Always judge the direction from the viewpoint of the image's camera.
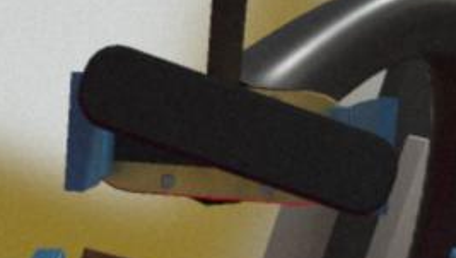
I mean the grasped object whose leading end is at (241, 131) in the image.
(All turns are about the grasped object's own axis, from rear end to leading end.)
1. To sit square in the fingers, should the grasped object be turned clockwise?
No

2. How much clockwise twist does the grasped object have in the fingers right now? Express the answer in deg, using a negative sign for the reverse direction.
14.6
